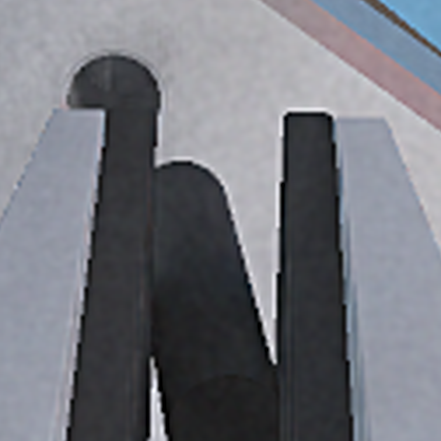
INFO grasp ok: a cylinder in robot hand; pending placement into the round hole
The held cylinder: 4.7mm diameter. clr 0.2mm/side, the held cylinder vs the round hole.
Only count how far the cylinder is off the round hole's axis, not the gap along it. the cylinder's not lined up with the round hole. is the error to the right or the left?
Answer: to the right

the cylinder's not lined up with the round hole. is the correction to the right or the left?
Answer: to the left

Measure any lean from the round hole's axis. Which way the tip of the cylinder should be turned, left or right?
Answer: It should be turned to the right.
